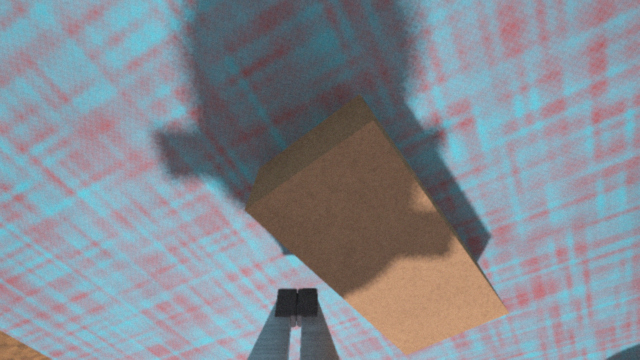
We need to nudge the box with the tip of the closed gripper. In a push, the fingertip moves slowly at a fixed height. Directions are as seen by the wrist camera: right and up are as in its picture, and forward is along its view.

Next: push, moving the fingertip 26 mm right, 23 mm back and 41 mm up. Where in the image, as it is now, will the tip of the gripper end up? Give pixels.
[359, 213]

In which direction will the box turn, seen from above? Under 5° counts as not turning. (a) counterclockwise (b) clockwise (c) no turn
b
